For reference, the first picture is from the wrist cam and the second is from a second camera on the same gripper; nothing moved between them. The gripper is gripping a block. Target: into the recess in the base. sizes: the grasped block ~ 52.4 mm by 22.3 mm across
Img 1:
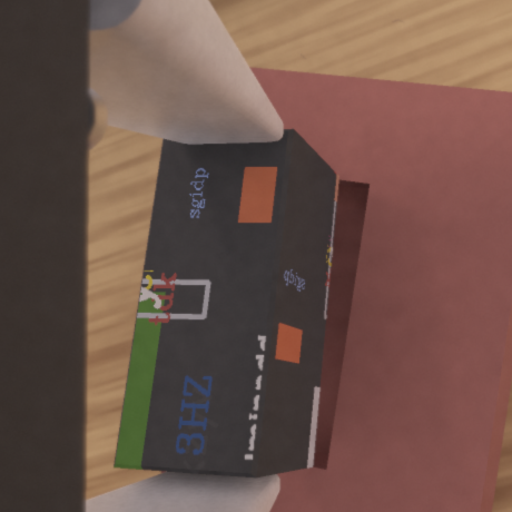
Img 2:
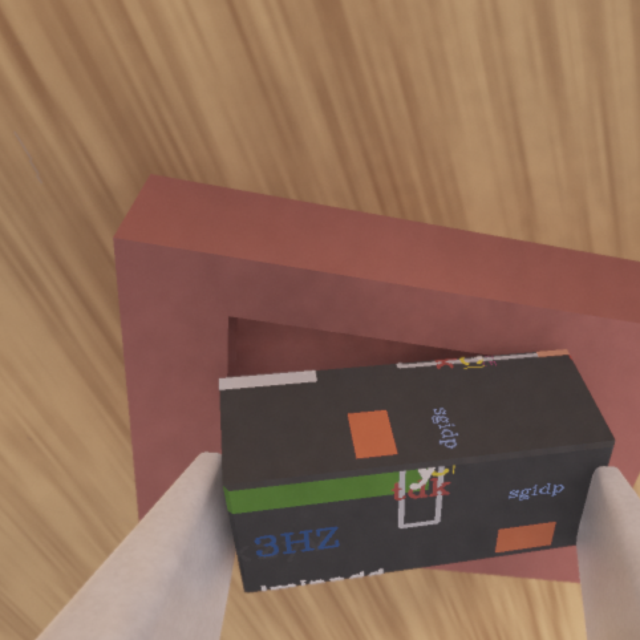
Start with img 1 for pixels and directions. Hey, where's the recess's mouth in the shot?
(289, 316)
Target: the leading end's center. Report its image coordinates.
(269, 313)
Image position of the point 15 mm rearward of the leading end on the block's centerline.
(228, 299)
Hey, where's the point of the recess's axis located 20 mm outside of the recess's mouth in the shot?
(233, 321)
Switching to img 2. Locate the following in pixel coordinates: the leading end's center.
(399, 416)
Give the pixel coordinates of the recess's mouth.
(395, 402)
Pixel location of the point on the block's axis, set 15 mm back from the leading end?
(417, 483)
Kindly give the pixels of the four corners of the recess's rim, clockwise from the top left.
(228, 316), (572, 367), (533, 473), (226, 435)
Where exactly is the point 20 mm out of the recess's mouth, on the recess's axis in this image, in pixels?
(393, 487)
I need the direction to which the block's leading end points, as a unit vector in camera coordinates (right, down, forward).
[-0.24, -0.69, 0.68]
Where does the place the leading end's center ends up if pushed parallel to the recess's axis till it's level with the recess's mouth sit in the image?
(400, 396)
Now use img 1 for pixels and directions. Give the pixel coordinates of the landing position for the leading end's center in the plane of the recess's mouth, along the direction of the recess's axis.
(282, 312)
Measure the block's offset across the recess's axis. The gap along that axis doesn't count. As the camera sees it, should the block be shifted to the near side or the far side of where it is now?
the near side
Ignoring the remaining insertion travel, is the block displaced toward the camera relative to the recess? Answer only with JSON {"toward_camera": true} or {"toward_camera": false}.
{"toward_camera": false}
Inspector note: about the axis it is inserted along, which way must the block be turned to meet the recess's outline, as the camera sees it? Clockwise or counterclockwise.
clockwise
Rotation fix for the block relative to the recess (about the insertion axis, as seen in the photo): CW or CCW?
CW
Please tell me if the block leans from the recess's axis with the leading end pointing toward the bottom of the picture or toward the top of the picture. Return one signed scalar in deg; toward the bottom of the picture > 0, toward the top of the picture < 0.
11
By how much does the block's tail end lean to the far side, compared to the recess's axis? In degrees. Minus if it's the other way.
-3
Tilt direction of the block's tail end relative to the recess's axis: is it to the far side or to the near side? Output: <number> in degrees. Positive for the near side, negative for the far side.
3
